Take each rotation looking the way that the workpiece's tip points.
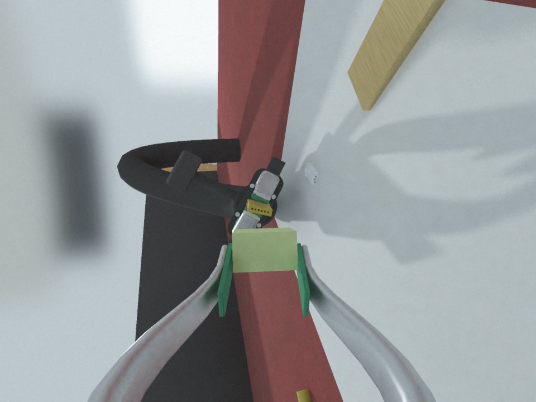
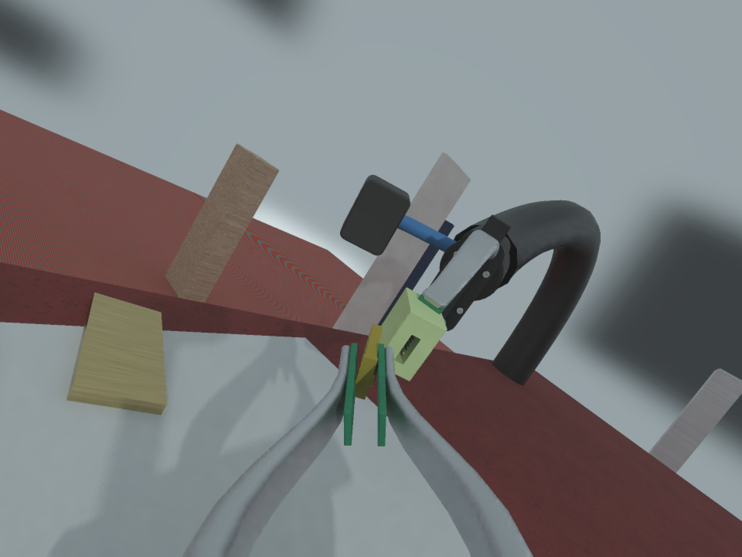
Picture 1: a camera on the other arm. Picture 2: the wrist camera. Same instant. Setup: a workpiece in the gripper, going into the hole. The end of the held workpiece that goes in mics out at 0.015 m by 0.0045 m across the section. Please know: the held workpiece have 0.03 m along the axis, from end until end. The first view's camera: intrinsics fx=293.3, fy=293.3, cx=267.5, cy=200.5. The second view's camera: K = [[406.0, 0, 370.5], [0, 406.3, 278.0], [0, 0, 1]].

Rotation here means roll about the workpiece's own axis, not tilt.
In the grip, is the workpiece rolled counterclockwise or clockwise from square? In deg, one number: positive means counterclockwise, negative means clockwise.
-15
